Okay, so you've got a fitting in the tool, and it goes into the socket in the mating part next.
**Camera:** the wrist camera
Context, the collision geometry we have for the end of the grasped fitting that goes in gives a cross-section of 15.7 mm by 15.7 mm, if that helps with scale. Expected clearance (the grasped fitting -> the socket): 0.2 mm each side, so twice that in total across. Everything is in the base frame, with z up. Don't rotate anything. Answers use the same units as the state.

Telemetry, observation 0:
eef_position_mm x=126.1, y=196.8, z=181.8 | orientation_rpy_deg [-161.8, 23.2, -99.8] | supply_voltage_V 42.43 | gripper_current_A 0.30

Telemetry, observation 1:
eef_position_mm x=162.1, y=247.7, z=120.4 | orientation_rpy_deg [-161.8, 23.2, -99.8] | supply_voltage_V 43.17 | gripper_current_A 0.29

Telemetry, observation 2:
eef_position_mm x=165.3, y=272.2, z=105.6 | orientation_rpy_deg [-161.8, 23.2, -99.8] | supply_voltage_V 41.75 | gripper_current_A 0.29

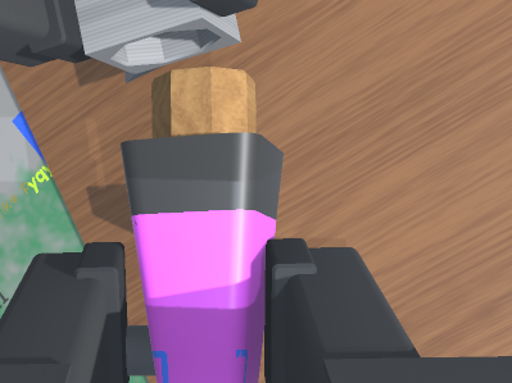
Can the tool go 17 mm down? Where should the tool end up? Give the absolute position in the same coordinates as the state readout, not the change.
x=165.3, y=272.2, z=88.6

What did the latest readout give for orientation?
[-161.8, 23.2, -99.8]

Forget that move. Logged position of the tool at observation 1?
x=162.1, y=247.7, z=120.4

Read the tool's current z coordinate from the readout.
105.6 mm
